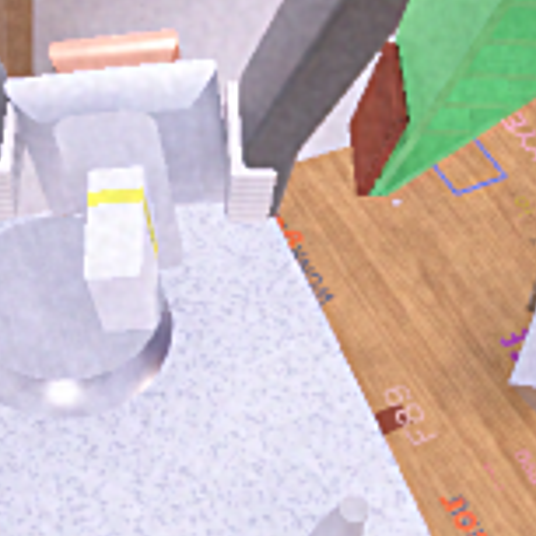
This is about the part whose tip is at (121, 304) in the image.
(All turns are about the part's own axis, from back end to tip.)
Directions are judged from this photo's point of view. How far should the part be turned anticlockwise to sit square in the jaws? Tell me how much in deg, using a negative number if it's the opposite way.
-10
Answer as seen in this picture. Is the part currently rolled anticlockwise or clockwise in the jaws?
anticlockwise
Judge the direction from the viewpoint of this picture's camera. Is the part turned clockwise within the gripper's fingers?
no
